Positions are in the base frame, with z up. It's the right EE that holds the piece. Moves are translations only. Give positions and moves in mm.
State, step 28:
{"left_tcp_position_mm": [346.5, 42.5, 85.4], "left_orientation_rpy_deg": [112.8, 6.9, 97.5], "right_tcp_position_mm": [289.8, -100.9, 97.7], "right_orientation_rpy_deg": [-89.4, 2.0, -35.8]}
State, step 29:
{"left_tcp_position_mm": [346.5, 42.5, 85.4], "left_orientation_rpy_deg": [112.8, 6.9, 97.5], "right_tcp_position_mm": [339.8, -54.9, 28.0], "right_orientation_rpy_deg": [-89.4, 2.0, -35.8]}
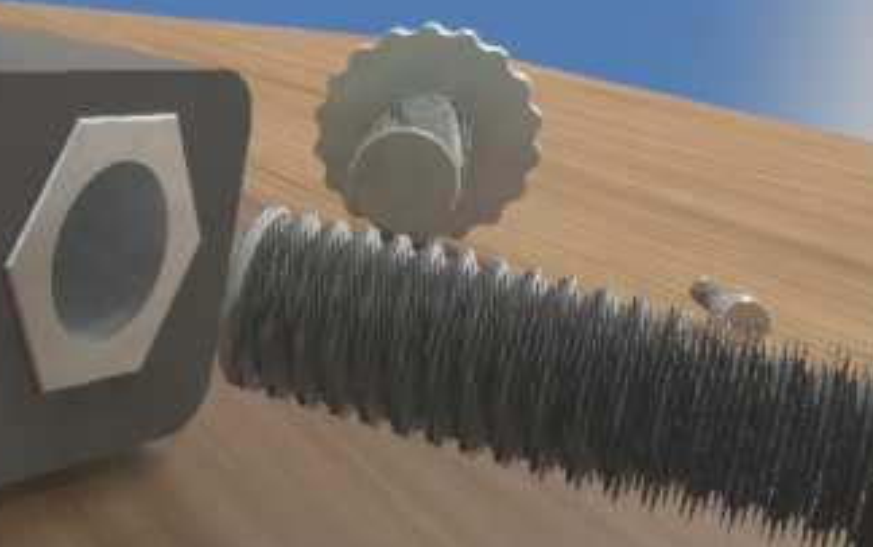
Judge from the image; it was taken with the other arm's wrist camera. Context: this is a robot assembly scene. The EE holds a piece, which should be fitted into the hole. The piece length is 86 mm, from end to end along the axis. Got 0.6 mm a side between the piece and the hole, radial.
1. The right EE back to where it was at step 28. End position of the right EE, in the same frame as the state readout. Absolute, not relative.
[289.8, -100.9, 97.7]
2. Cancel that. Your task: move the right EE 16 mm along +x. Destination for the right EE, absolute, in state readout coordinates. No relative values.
[355.8, -54.9, 28.0]
